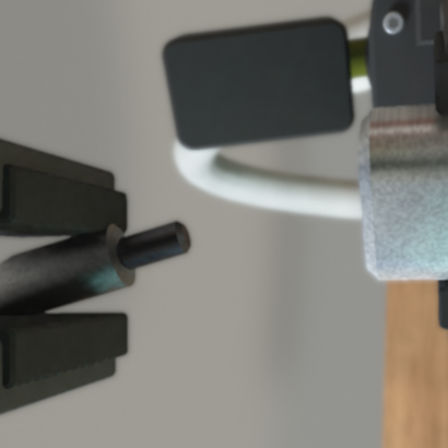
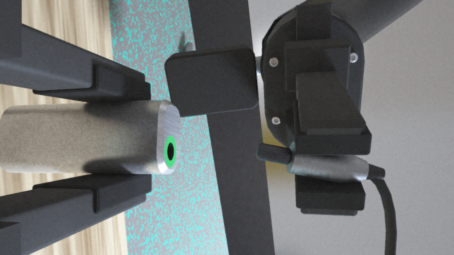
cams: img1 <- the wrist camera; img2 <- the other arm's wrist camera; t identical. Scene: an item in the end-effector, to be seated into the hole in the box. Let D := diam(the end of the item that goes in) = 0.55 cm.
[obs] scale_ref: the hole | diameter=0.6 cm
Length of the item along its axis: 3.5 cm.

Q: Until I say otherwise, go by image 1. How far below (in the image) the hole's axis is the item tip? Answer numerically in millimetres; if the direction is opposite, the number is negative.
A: 1.5

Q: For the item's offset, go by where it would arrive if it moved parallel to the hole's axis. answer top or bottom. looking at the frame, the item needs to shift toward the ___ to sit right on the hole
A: top
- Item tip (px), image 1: (186, 235)

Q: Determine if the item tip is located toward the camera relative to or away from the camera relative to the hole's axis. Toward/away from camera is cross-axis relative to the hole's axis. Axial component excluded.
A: Toward

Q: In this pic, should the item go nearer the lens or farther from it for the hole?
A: Farther
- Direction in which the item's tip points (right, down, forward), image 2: [-0.98, -0.19, 0.01]
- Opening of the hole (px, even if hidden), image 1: (367, 220)
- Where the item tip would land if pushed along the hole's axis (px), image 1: (366, 230)
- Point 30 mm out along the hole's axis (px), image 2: (262, 151)
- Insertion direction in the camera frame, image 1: [0.98, -0.03, -0.20]
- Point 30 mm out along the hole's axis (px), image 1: (183, 226)

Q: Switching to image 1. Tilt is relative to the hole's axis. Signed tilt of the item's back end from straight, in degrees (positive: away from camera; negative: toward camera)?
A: -6°
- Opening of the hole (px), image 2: (170, 151)
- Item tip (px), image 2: (257, 150)
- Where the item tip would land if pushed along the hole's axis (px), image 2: (174, 151)
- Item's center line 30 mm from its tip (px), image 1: (12, 288)
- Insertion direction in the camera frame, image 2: [-0.98, 0.02, 0.19]

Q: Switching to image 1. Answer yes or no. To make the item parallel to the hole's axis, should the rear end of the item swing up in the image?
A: Yes
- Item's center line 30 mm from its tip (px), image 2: (348, 167)

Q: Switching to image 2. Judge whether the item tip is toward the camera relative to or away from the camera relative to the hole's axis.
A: Away

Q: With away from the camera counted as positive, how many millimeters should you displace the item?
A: -3.8 mm
